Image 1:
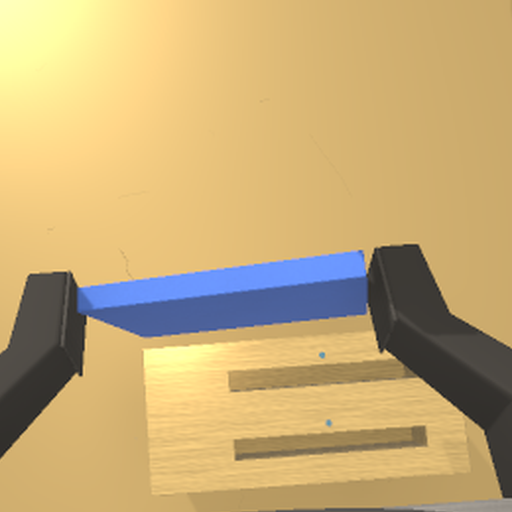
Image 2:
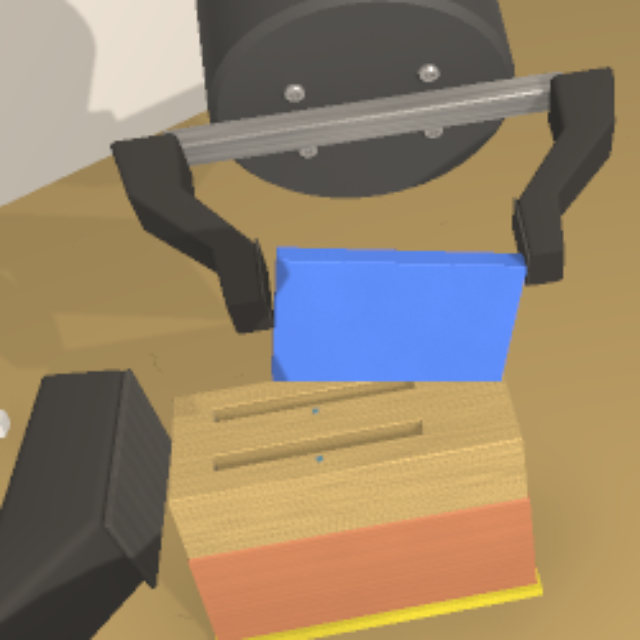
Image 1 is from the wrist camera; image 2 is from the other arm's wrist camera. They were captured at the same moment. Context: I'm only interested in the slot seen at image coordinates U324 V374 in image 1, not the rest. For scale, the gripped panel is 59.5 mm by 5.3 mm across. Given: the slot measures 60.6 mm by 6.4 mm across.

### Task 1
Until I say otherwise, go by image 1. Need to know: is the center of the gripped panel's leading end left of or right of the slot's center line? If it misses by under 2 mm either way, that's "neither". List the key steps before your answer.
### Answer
Leading end at (250, 317), slot at (324, 374)
Gap along the axis ≈ 34.6 mm
Pushed straight in, it lands at (246, 327)
Its miss has a component of 76.8 px left
Scale that way ≈ 3.11 px/mm
Offset = 76.8 / 3.11 = 24.7 mm
Answer: Left

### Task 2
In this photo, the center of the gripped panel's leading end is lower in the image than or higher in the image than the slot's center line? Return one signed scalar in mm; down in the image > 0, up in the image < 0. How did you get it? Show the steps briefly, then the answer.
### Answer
Leading end at (250, 317), slot at (324, 374)
Gap along the axis ≈ 34.6 mm
Pushed straight in, it lands at (246, 327)
Its miss has a component of 47.7 px up in the image
Scale that way ≈ 3.11 px/mm
Offset = 47.7 / 3.11 = 15.3 mm
Answer: -15.3

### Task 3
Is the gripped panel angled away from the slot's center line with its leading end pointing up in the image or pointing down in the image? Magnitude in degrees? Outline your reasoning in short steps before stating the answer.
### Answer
Leading end at (250, 317)
30 mm back along its center line: (222, 292)
If it were straight, that would be at (255, 303)
The difference has a component of 11.9 px up in the image
At about 4.65 px/mm, that's 11.9 / 4.65 = 2.6 mm
Its rear end leans asin(2.6 / 30) = 5° that way, so its leading end points down in the image
Answer: 5° down

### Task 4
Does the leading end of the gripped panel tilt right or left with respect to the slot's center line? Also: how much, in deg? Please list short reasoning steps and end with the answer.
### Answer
Leading end at (250, 317)
30 mm back along its center line: (222, 292)
If it were straight, that would be at (255, 303)
The difference has a component of 32.6 px left
At about 4.69 px/mm, that's 32.6 / 4.69 = 7.0 mm
Its rear end leans asin(7.0 / 30) = 13° that way, so its leading end points right
Answer: 13° right

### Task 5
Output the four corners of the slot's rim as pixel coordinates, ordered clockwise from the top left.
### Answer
(228, 372), (417, 357), (420, 377), (230, 392)

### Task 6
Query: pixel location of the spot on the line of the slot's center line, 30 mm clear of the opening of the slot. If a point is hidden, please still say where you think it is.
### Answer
(342, 375)

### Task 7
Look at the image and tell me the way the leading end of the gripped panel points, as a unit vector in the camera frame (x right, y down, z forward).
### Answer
[0.25, 0.21, 0.94]

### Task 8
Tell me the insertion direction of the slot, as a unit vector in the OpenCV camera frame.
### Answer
[0.02, 0.13, 0.99]

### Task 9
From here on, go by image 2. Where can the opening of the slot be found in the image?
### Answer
(318, 444)

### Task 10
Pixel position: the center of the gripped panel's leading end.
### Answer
(388, 375)

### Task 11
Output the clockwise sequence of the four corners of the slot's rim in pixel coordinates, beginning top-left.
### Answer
(213, 455), (420, 419), (423, 433), (213, 470)

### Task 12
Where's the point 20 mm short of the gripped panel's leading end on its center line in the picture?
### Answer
(396, 317)

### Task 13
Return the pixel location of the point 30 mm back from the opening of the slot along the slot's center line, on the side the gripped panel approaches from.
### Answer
(298, 364)

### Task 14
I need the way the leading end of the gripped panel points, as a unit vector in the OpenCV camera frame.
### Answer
[-0.17, 0.70, 0.70]

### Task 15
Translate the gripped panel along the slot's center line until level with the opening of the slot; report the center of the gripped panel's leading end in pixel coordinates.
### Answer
(405, 470)
